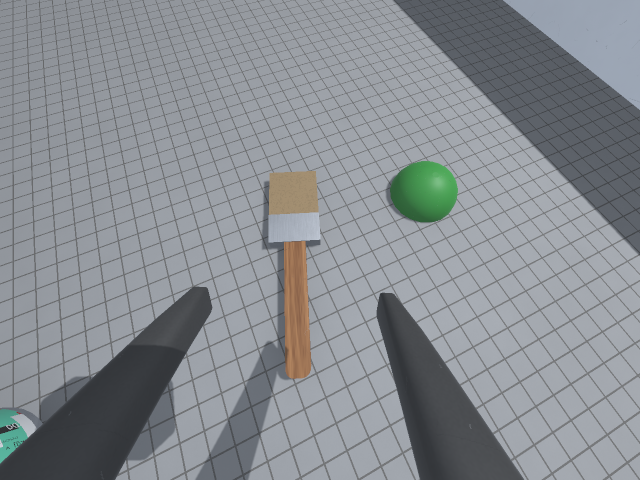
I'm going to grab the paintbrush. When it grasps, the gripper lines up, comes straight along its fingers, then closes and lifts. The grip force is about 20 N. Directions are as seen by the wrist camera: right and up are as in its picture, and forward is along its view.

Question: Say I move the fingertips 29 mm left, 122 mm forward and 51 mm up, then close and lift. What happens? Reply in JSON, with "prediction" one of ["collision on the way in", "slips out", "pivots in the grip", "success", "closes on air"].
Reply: {"prediction": "collision on the way in"}

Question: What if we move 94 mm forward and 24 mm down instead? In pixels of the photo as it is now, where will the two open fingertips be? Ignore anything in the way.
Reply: (262, 299) and (350, 302)

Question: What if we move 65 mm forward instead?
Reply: (252, 275) and (355, 278)

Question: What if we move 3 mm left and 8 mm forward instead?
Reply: (211, 294) and (367, 299)

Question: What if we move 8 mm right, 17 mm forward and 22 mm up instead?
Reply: (241, 244) and (384, 249)

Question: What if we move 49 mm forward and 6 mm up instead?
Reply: (245, 270) and (359, 274)

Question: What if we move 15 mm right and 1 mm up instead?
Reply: (245, 295) and (413, 300)

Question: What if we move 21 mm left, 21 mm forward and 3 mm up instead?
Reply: (187, 281) and (326, 286)

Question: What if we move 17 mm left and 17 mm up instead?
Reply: (169, 258) and (337, 263)
